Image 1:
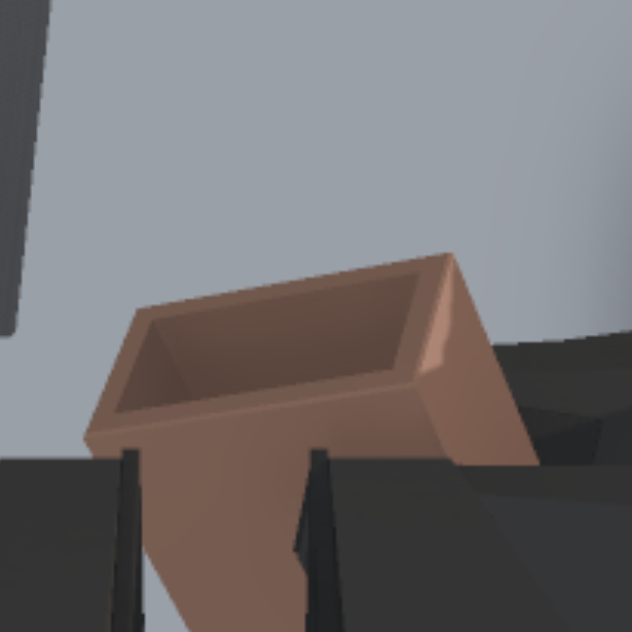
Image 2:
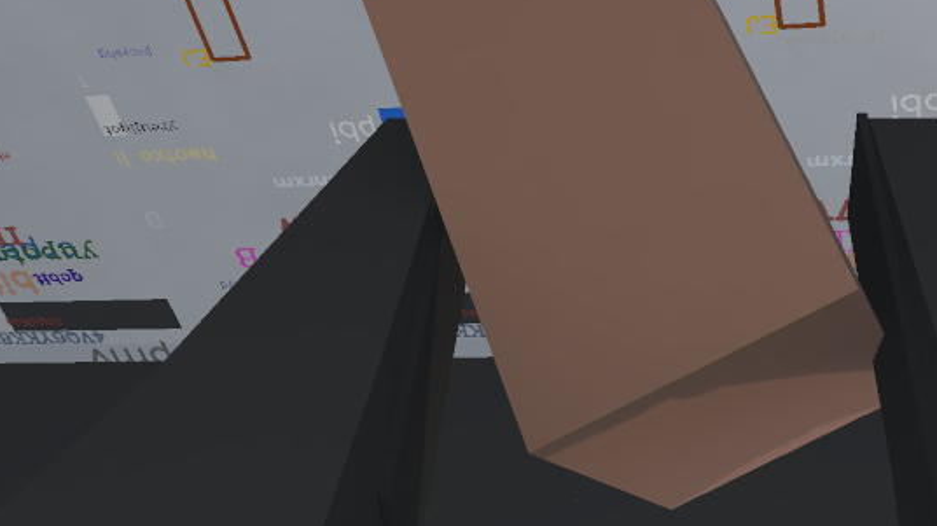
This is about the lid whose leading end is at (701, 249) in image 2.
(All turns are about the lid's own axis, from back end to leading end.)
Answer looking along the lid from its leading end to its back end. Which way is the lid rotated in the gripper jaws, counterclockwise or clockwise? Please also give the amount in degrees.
23° clockwise
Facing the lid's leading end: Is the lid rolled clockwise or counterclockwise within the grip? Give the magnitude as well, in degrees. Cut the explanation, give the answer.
23° clockwise
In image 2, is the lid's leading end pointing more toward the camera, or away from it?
Away
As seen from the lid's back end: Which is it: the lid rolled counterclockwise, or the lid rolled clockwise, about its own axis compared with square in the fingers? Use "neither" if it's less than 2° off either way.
Counterclockwise
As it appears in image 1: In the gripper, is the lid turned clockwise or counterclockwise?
Clockwise
